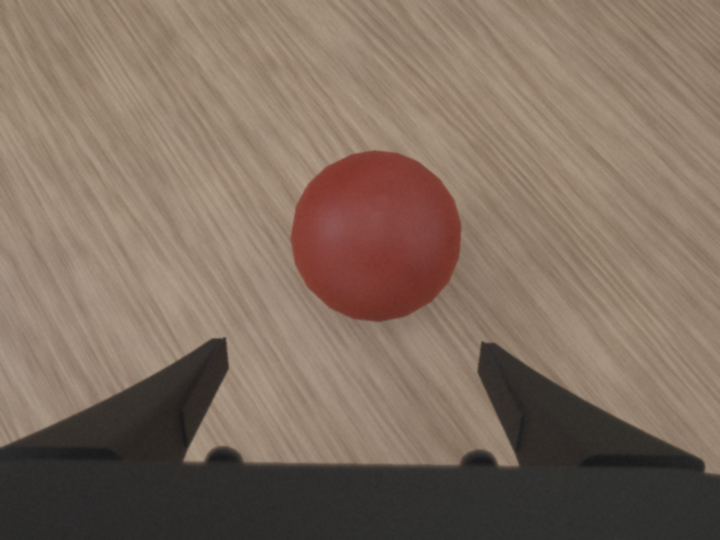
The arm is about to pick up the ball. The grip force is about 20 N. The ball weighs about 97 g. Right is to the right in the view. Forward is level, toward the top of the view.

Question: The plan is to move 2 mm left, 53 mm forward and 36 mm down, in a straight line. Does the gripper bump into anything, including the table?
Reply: Yes

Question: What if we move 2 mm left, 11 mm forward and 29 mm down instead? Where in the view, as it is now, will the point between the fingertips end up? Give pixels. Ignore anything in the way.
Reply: [349, 325]

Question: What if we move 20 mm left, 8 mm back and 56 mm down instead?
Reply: [301, 384]

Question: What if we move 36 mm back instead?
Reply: [353, 506]

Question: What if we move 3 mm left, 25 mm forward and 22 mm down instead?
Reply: [344, 281]
